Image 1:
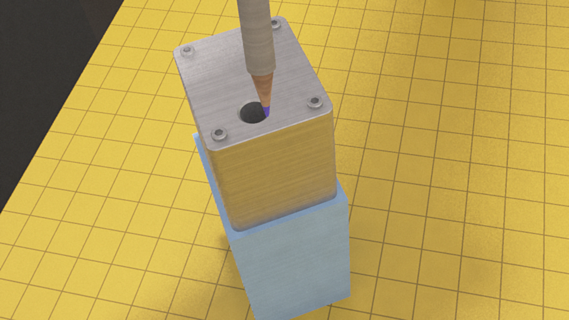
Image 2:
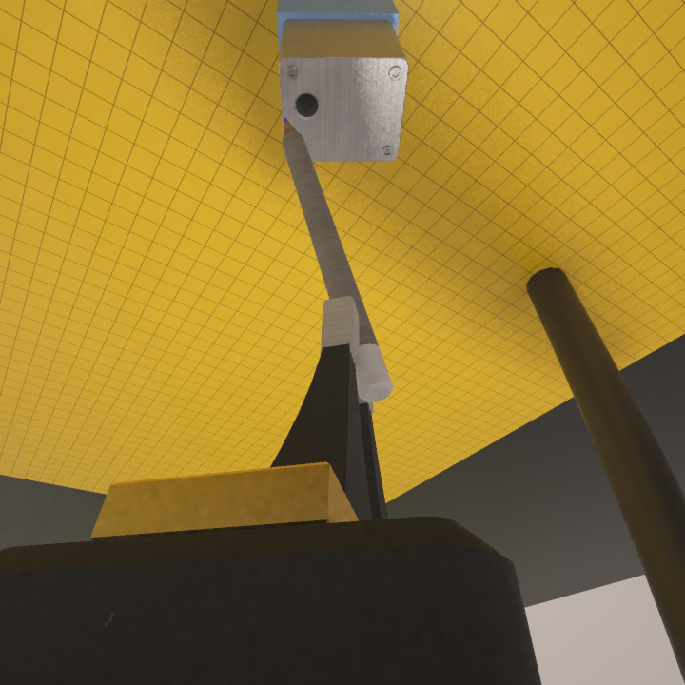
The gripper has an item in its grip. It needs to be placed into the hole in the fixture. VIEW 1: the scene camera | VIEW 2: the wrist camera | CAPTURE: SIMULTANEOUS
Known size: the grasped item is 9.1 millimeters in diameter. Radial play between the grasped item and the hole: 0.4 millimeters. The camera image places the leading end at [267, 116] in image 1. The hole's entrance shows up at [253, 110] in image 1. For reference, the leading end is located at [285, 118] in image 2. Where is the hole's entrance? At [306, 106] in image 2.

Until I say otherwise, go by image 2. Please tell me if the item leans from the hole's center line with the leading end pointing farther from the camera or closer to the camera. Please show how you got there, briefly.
Leading end at [285, 118]
50 mm back along its center line: [308, 187]
If it were straight, that would be at [281, 179]
The difference has a component of 8.0 px farther from the camera
At about 2.52 px/mm, that's 8.0 / 2.52 = 3.2 mm
Its tail end leans asin(3.2 / 50) = 4° that way, so its leading end points closer to the camera
Final answer: Closer
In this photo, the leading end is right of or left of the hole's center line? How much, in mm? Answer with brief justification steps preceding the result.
Leading end at [285, 118], hole at [306, 106]
Gap along the axis ≈ 6.2 mm
Pushed straight in, it lands at [285, 112]
Its miss has a component of 21.1 px left
Scale that way ≈ 2.31 px/mm
Offset = 21.1 / 2.31 = 9.1 mm
Final answer: 9.1 mm left
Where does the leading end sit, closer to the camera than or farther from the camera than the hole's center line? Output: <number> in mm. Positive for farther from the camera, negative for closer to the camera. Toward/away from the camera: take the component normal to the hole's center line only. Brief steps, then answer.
Image 2: leading end at [285, 118], hole at [306, 106]
Image 1: leading end at [267, 116], hole at [253, 110]
Let g be the gap along the axis, d the offset away from image 2's camera, and s the offset to the right in image 2
s ≈ -9.1 mm
In image 2 it looks 4.9 mm out along the axis: 0.37 g + 0.93 d + 0.05 s = 4.9
In image 1 it looks -2.5 mm out along the axis: 0.66 g + 0.06 d + 0.75 s = -2.5
Solving: g = 6.3 mm, d = 3.3 mm
Final answer: 3.3
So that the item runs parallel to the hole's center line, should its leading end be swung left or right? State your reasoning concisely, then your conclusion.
Leading end at [285, 118]
50 mm back along its center line: [308, 187]
If it were straight, that would be at [281, 179]
The difference has a component of 27.1 px right
At about 2.78 px/mm, that's 27.1 / 2.78 = 9.7 mm
Its tail end leans asin(9.7 / 50) = 11° that way, so its leading end points left
Final answer: Right
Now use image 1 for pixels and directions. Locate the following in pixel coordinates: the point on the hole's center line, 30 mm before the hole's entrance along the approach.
[240, 45]
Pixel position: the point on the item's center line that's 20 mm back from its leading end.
[260, 63]
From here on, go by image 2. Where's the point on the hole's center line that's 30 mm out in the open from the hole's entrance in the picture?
[307, 138]
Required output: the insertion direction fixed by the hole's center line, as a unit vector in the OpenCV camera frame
[-0.05, -0.75, 0.67]
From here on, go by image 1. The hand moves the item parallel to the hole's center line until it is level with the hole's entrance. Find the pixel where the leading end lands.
[269, 128]
